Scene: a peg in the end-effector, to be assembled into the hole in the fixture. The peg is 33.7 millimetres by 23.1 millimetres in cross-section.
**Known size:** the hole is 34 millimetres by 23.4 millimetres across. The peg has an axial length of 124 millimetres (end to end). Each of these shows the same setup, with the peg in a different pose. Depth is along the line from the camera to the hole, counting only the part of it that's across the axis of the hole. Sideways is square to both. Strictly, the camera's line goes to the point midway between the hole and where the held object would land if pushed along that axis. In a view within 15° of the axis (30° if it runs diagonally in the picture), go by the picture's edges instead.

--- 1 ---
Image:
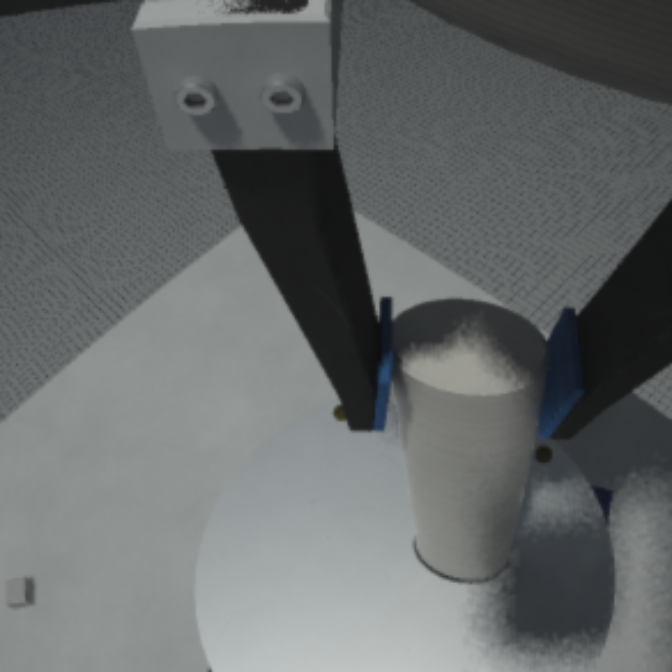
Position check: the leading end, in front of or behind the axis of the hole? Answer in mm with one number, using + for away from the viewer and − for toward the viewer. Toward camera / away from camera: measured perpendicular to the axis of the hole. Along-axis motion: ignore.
0.0
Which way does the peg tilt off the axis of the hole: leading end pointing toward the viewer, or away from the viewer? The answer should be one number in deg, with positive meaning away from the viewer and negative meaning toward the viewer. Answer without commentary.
0
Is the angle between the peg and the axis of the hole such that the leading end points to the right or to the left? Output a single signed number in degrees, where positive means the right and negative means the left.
0

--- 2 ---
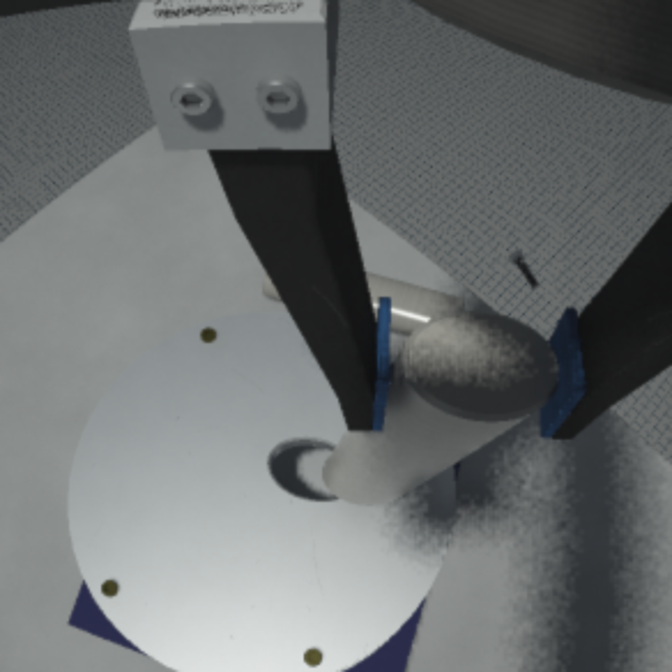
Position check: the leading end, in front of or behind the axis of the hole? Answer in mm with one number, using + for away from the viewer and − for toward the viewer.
-6.8
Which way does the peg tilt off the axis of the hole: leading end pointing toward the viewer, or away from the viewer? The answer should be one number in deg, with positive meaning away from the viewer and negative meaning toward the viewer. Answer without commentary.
+7
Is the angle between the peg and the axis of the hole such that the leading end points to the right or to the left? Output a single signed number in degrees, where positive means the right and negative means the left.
-9

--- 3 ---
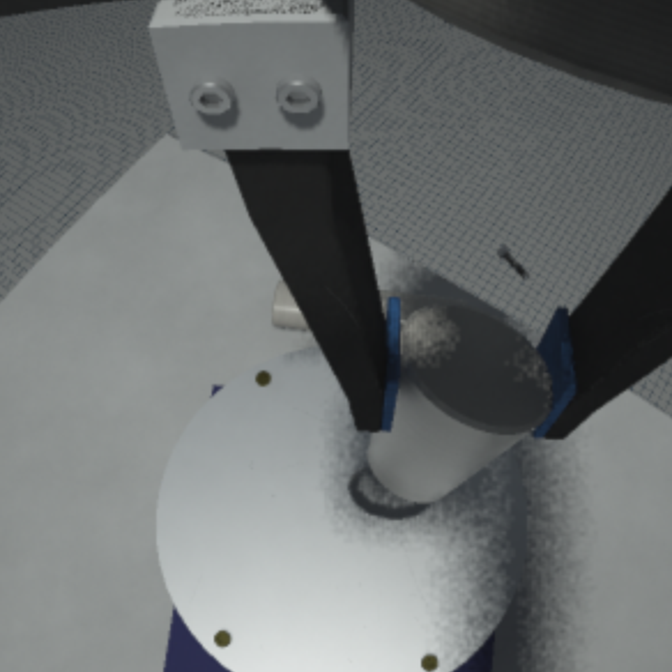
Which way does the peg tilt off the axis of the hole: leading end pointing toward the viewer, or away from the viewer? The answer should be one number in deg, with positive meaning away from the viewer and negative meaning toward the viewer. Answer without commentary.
+8
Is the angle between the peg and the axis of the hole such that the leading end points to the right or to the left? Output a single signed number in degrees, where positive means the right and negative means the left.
-3

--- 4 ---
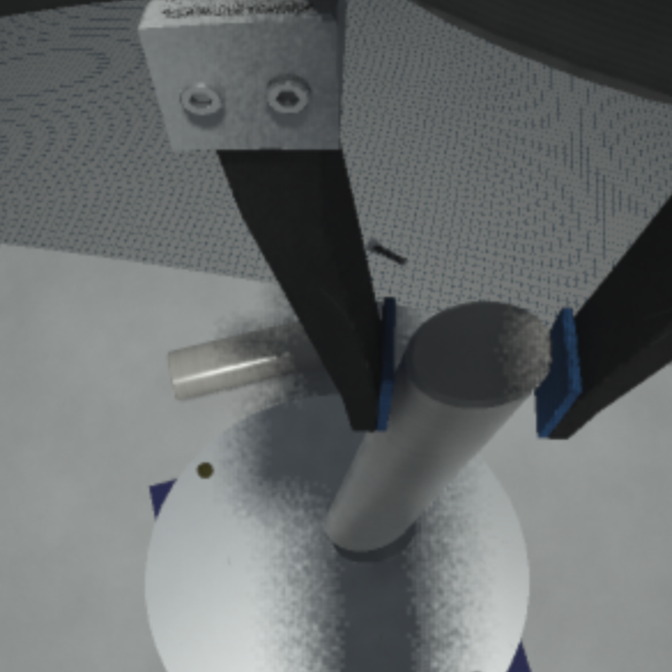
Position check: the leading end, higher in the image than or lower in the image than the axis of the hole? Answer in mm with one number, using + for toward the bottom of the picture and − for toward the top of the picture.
+0.7
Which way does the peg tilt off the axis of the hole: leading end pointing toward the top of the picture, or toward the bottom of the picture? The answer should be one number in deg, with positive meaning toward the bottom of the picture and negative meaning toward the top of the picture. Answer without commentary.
+2
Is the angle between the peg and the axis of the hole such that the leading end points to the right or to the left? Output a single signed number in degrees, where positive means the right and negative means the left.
-9

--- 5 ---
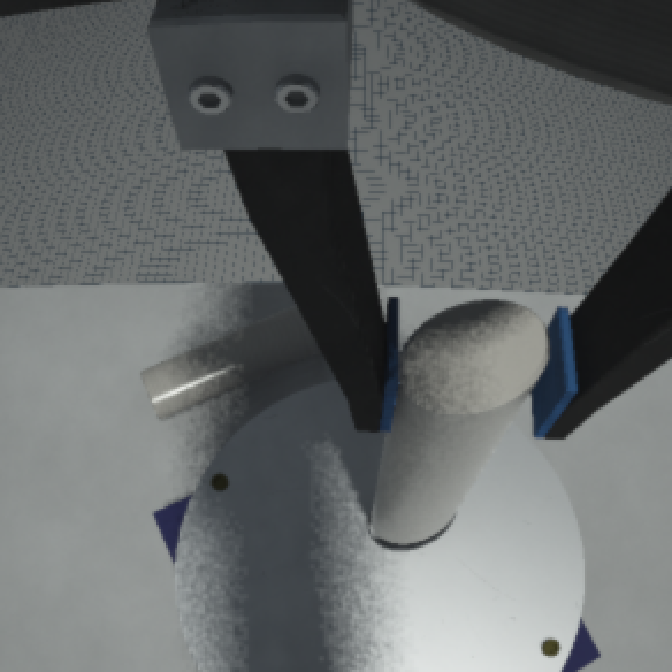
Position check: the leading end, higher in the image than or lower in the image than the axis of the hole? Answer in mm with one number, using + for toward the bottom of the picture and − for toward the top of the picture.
0.0
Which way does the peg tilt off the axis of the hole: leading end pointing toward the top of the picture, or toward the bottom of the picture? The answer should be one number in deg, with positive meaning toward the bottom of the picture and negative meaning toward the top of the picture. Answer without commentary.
0
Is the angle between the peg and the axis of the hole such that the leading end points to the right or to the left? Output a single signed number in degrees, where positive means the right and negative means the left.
0

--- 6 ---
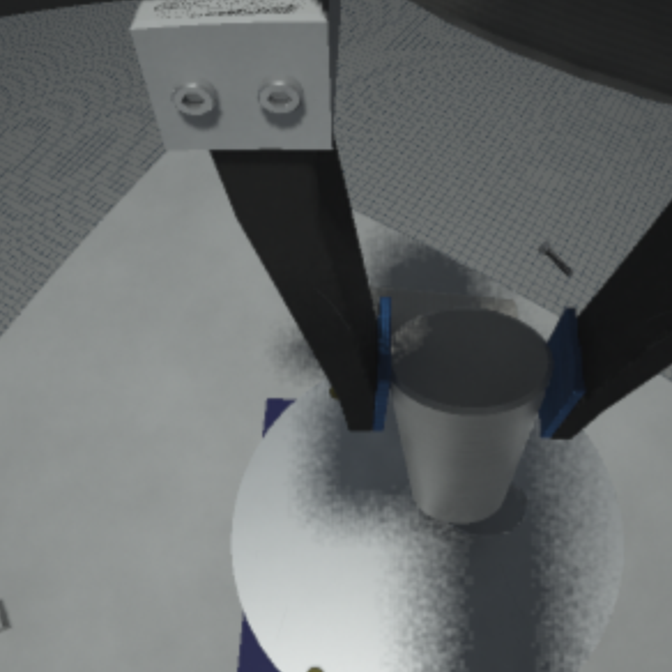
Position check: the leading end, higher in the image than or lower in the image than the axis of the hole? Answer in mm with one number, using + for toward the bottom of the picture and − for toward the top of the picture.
-1.3
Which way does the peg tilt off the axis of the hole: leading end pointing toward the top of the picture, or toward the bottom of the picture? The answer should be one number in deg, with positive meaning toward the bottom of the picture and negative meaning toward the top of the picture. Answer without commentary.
-3
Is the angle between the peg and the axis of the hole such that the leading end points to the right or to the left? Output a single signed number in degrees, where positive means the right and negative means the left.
+8

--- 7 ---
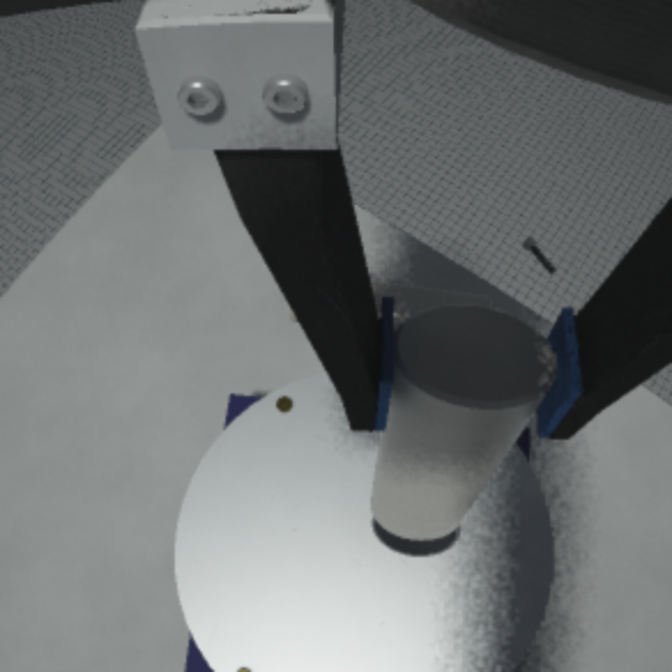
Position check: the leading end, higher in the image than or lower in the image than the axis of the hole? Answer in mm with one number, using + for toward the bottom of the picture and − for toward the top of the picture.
-2.1
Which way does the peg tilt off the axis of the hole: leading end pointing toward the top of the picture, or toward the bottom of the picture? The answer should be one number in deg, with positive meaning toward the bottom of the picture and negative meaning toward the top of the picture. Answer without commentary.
+5
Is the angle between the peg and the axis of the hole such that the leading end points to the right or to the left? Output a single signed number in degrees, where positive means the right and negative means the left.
0

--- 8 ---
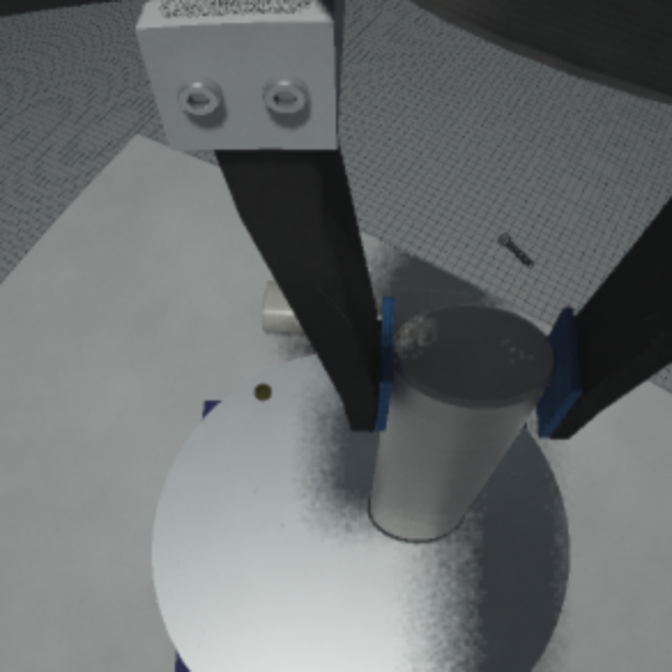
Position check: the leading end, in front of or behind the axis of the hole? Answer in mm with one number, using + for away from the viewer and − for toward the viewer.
0.0
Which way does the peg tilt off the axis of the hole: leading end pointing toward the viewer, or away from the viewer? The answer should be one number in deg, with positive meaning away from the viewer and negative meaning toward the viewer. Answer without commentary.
0
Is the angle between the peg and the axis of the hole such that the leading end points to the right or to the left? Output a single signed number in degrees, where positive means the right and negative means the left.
0
